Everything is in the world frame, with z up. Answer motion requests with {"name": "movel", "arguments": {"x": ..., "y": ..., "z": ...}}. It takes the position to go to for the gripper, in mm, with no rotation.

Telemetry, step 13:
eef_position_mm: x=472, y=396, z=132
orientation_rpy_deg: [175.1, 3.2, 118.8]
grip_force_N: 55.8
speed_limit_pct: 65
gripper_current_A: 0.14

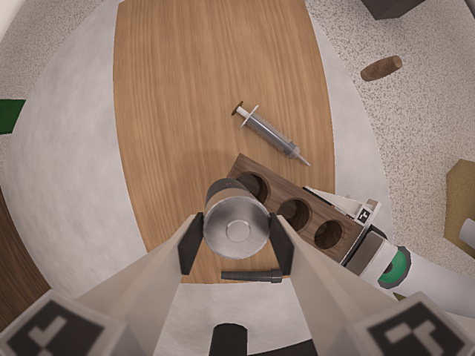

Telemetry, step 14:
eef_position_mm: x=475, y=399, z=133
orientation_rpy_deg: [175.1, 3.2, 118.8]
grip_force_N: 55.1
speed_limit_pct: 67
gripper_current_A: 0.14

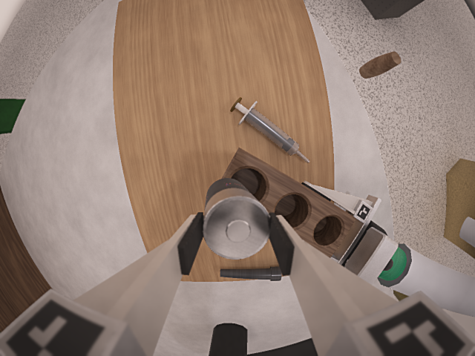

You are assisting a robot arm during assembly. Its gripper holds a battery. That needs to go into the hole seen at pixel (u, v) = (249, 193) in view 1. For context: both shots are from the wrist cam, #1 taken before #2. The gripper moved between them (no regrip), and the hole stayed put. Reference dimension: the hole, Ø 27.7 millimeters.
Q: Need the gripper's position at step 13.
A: x=472, y=396, z=132
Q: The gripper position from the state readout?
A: x=475, y=399, z=133
